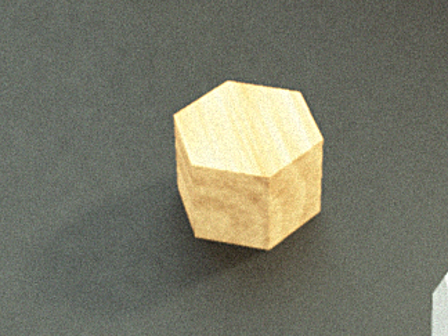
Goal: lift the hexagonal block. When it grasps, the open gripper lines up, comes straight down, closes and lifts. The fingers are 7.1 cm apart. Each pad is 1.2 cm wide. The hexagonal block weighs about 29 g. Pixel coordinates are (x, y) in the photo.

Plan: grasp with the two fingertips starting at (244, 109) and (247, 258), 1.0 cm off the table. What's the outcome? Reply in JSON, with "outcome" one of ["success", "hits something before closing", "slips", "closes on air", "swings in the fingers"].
{"outcome": "success"}
